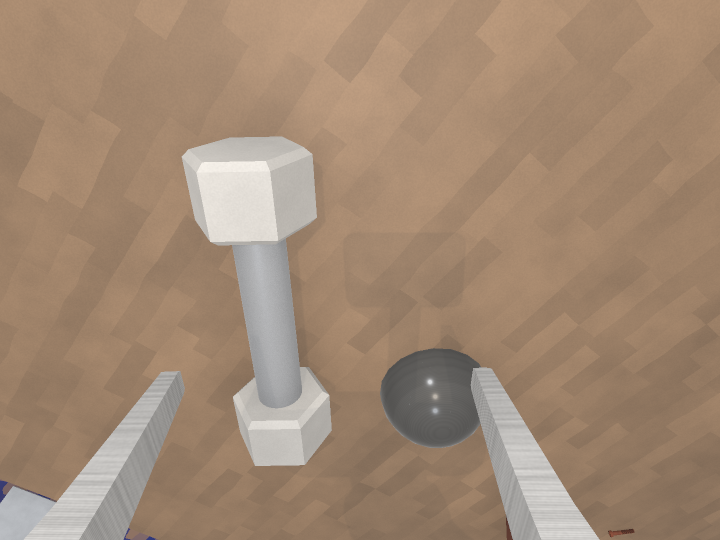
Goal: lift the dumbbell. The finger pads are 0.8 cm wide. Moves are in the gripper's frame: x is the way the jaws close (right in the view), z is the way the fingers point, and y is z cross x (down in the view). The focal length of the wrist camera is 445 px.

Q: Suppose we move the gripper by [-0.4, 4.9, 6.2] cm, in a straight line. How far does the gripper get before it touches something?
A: All the way

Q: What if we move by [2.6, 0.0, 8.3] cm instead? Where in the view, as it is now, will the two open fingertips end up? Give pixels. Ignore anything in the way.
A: [300, 251] and [486, 249]

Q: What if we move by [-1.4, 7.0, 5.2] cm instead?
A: [219, 414] and [399, 411]

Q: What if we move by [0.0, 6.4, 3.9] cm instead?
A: [242, 428] and [435, 425]

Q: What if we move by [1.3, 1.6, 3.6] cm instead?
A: [258, 344] and [481, 342]

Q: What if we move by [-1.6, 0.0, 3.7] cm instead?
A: [174, 309] and [406, 307]

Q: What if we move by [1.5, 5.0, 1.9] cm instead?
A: [263, 442] and [484, 439]
